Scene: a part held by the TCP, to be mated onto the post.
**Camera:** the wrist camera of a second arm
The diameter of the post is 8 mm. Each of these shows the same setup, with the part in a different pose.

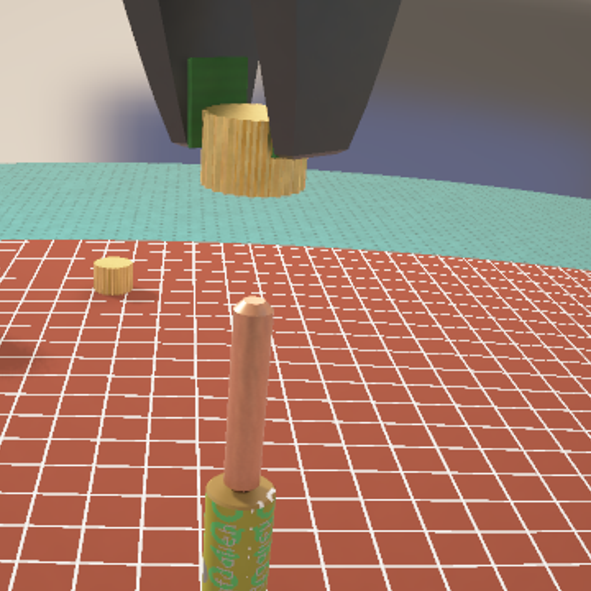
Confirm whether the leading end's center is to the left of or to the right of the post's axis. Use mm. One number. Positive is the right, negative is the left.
-1.8

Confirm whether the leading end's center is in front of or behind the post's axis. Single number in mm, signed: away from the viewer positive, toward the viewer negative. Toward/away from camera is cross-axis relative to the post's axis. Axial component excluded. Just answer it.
+0.5

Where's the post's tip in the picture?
[254, 300]

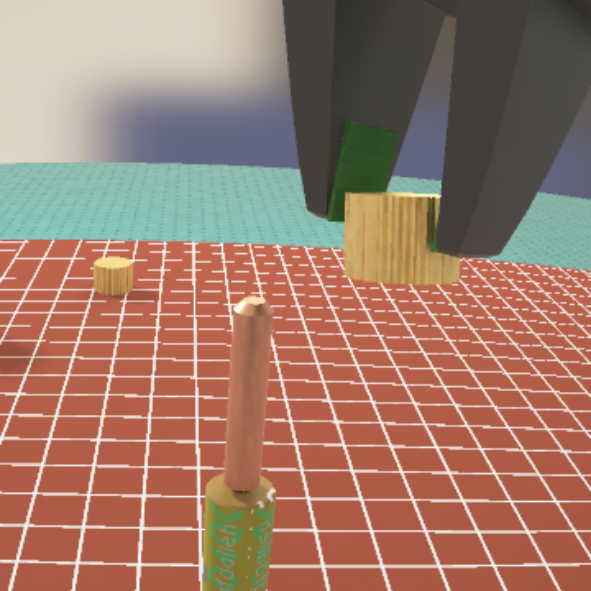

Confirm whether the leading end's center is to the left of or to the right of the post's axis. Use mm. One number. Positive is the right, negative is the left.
+25.9

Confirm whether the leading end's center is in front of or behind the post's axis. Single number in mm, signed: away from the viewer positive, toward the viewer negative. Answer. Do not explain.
-19.2

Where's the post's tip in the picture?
[254, 300]

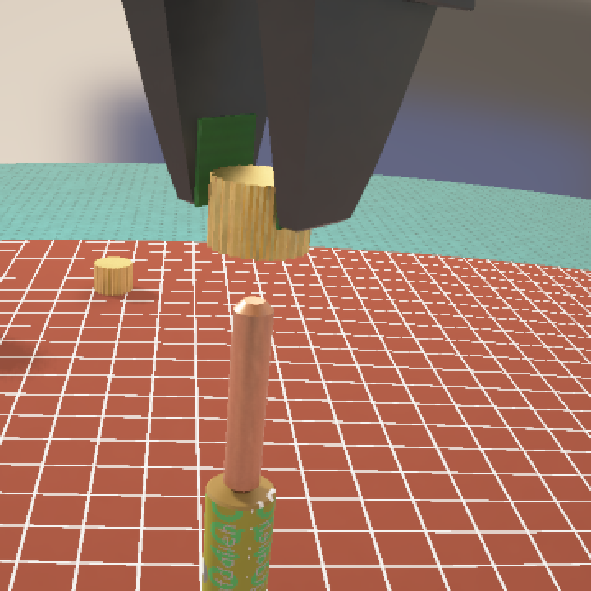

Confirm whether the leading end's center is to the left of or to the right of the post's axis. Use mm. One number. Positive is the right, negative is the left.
0.0

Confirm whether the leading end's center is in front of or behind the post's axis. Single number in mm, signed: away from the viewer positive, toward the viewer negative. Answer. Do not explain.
0.0

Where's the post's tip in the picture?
[254, 300]

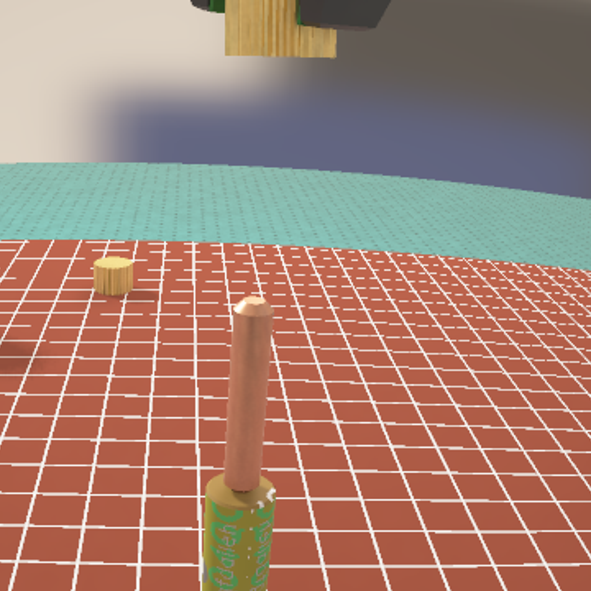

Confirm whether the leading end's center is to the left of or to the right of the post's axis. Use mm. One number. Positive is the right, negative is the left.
+1.6

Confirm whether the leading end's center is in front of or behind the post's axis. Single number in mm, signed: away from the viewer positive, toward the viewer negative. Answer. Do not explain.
-1.4

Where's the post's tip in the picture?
[254, 300]

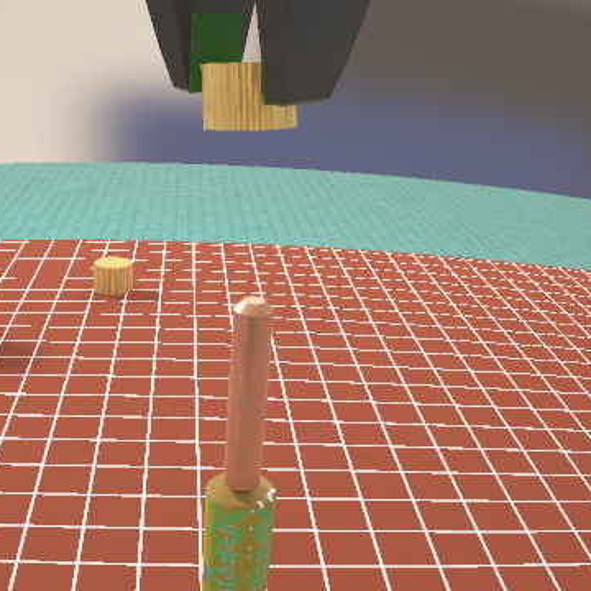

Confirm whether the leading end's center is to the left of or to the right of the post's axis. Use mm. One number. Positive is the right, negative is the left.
-3.1

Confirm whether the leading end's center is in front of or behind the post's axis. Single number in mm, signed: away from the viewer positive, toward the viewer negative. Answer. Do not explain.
+23.2

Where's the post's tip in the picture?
[254, 300]

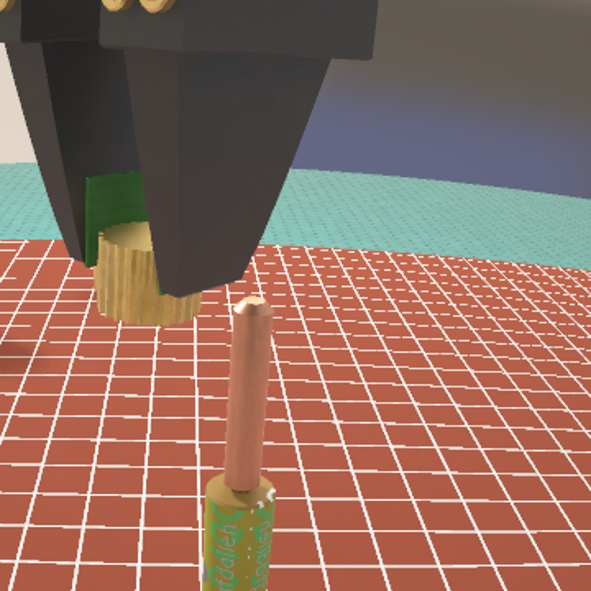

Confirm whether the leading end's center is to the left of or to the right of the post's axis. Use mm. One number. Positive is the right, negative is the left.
-20.1

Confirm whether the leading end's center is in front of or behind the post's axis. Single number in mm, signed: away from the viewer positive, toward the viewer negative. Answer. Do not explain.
-7.2

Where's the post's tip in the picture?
[254, 300]

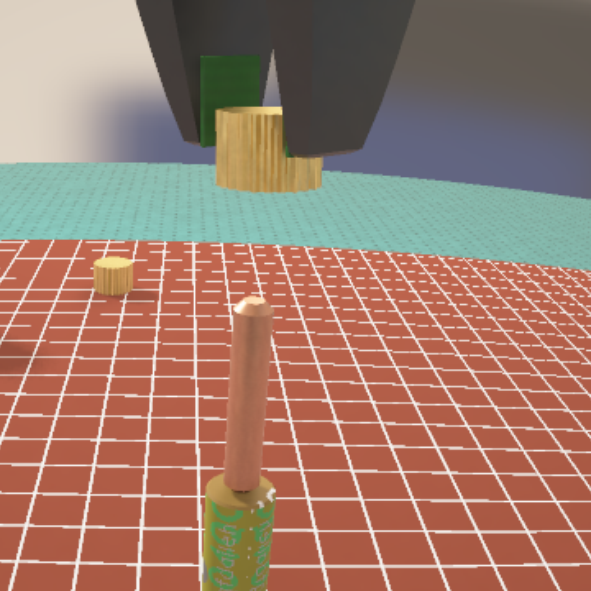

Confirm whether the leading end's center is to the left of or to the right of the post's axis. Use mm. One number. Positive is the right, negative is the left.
+1.1

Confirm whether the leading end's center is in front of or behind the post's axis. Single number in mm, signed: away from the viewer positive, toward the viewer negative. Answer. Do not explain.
-1.0

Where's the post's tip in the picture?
[254, 300]

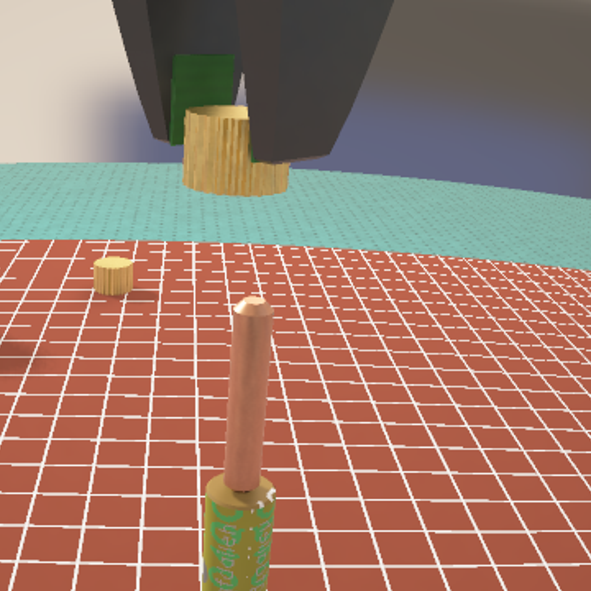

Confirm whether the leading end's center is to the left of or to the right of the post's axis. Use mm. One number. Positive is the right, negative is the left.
-5.1

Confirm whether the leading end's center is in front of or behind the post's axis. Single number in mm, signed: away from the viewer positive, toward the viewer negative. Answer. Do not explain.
-0.2

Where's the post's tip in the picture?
[254, 300]
